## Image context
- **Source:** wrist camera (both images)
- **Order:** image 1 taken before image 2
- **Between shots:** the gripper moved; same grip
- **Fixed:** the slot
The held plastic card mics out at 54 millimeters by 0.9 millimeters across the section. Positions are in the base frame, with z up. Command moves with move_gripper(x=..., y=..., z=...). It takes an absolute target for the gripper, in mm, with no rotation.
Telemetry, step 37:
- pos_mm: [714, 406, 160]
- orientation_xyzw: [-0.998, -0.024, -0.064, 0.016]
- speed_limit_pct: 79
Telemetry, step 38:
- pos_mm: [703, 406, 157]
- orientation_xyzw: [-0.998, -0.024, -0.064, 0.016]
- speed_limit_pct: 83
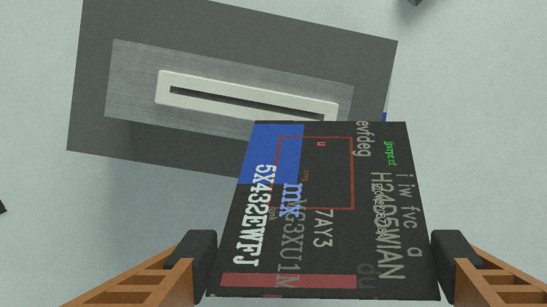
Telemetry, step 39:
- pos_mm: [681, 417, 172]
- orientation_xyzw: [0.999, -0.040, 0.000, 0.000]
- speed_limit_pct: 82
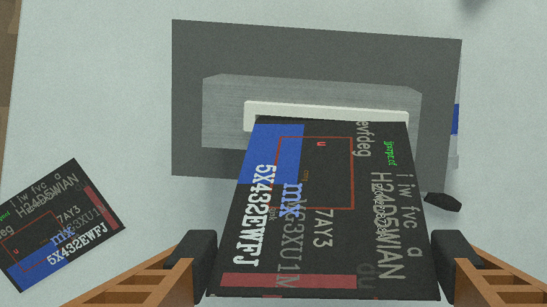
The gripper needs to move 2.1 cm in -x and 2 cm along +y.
move_gripper(x=660, y=437, z=172)
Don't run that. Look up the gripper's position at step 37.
[714, 406, 160]
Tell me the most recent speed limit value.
82%
